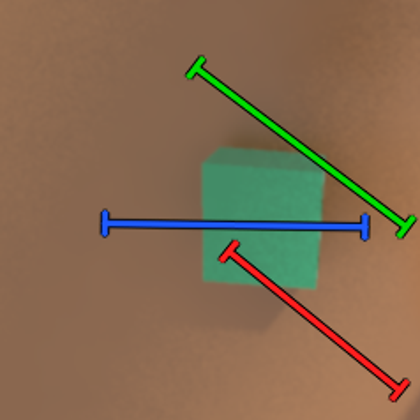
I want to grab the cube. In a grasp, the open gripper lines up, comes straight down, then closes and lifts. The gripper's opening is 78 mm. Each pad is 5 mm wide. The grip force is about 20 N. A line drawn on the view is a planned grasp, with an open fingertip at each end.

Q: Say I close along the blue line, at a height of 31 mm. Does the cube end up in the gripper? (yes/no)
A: yes
